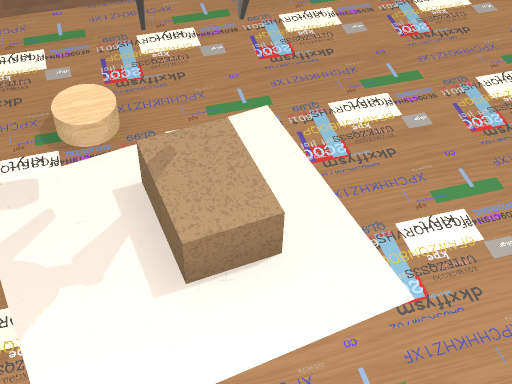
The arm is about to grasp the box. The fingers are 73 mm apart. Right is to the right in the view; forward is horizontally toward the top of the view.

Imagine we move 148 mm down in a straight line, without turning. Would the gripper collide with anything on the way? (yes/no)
yes
